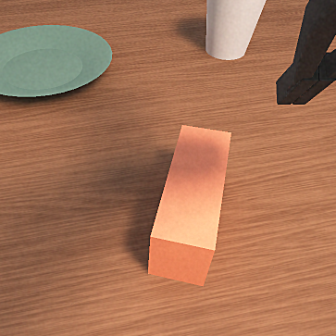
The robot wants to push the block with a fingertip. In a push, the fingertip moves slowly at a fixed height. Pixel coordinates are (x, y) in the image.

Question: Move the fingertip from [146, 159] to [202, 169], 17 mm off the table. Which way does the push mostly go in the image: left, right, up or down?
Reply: right

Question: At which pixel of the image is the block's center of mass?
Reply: [191, 199]

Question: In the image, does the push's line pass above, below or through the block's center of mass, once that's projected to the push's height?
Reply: Above it

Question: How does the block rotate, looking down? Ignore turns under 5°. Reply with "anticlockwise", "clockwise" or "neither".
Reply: clockwise
